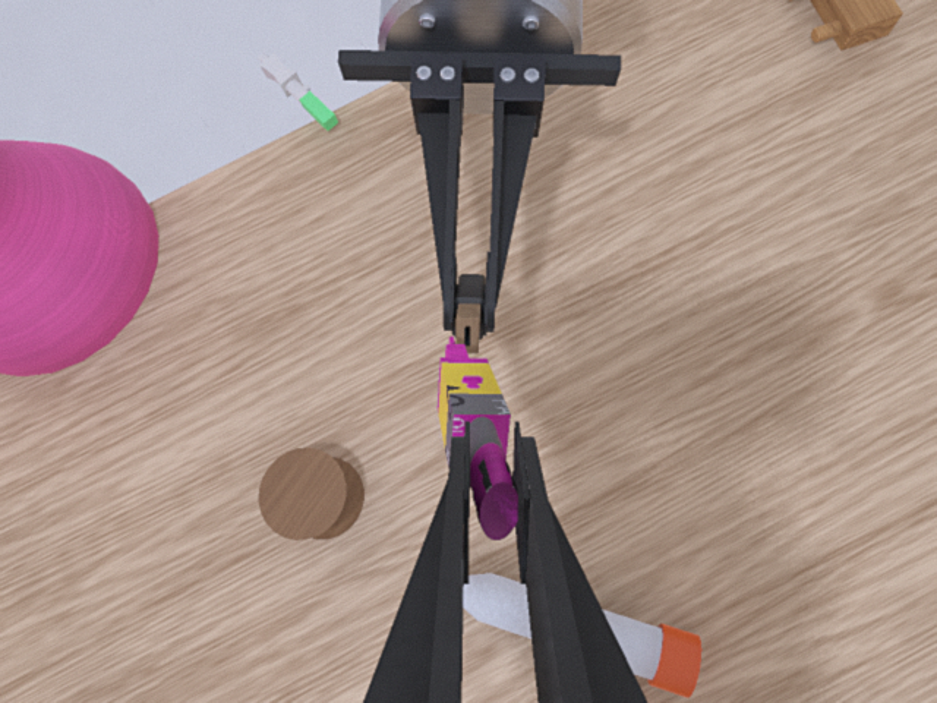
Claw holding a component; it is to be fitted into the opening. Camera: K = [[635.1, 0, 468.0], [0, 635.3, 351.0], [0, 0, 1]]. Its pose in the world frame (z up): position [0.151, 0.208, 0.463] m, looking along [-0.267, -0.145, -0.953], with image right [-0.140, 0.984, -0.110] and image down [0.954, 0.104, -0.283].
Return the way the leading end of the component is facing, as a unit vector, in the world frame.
[-0.56, -0.30, -0.77]
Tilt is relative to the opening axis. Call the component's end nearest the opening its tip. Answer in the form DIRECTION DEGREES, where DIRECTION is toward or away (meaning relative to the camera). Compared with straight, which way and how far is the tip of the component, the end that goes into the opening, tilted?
away 6
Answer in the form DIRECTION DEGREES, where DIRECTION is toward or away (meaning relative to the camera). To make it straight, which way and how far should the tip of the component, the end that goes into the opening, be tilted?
toward 6
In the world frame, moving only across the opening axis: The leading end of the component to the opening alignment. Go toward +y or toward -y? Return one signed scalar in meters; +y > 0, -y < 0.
+0.0046
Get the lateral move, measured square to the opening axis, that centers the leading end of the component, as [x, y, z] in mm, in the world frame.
[0.2, 4.6, -1.0]
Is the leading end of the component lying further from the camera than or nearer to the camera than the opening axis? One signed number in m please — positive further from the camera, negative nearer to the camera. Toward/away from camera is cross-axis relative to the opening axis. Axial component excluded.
-0.0004
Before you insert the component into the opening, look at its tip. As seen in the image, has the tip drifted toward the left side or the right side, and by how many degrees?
The left side, 9 degrees
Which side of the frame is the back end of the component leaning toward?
Right
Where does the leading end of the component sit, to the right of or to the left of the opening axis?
left
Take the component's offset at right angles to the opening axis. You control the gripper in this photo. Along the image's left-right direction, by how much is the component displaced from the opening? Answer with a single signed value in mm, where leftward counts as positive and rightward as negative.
+4.7 mm
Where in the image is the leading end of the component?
(450, 345)
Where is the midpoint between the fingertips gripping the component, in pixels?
(491, 459)
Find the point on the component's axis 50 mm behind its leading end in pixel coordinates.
(473, 422)
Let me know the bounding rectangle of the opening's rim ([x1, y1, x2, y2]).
[464, 325, 471, 346]
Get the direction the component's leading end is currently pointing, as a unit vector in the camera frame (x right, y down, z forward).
[-0.13, -0.35, 0.93]
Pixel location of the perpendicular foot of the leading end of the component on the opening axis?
(466, 348)
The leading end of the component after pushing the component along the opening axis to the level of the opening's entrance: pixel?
(452, 332)
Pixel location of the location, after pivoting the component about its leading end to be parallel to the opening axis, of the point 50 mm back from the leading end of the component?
(435, 439)
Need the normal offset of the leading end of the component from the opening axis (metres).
0.0048 m
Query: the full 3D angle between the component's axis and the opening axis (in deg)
11°
